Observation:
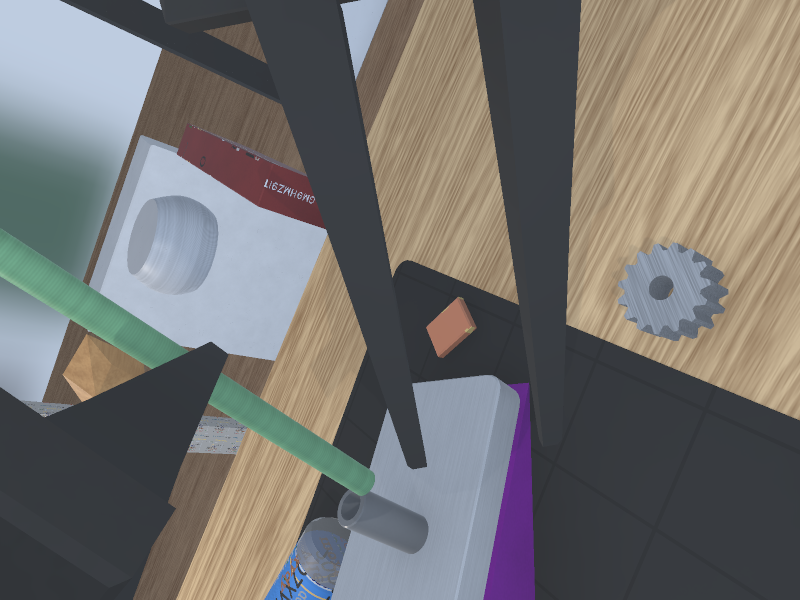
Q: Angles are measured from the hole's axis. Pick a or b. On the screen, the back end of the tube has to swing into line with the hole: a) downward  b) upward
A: a
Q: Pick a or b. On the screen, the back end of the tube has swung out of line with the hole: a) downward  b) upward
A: b
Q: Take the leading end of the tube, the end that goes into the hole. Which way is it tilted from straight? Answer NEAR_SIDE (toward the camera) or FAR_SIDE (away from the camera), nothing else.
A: FAR_SIDE
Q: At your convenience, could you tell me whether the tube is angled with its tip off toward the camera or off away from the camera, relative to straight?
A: Away
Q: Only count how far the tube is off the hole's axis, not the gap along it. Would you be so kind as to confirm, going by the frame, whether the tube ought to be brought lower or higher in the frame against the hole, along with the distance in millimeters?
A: Lower, 8 mm
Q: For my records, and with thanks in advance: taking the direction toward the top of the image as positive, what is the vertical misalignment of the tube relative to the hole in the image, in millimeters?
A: +8 mm
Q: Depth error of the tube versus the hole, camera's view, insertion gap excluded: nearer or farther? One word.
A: nearer
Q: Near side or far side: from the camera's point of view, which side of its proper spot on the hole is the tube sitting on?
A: Near side
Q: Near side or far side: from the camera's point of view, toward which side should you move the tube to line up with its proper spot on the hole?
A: Far side
